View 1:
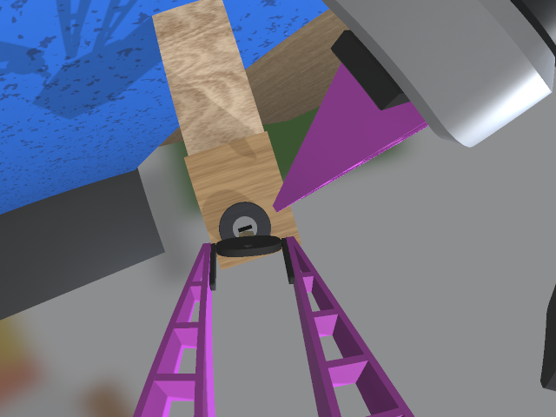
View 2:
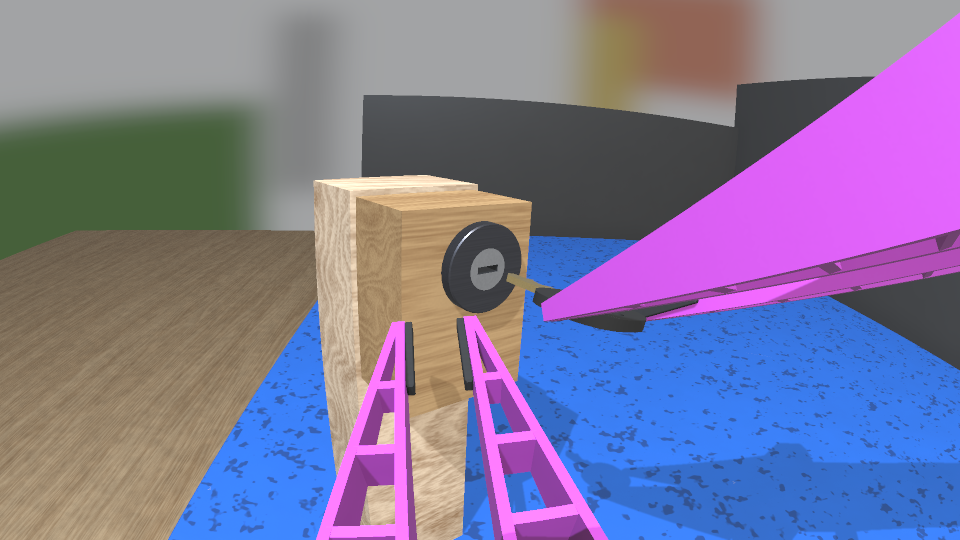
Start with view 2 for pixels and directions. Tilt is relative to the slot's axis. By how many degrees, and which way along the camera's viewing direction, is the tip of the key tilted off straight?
2.0° away from the camera
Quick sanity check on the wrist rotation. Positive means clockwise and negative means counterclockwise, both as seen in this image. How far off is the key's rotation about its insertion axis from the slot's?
13.5°
